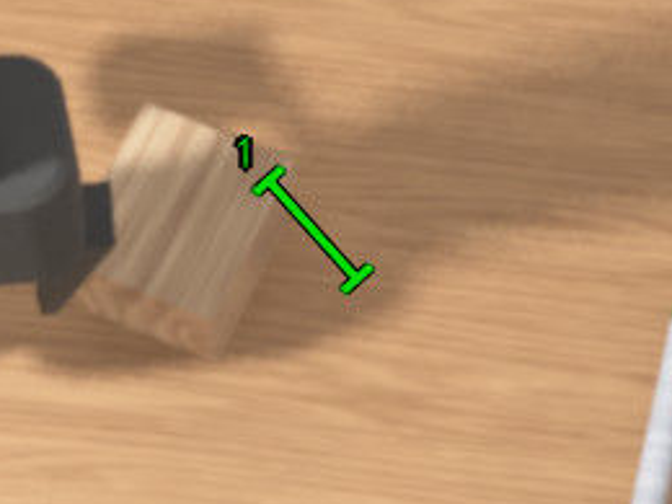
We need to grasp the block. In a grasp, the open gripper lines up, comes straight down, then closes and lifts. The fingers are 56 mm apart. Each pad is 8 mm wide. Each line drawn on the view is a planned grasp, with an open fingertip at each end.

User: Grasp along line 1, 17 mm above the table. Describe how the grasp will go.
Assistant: A finger hits the block on the way in.
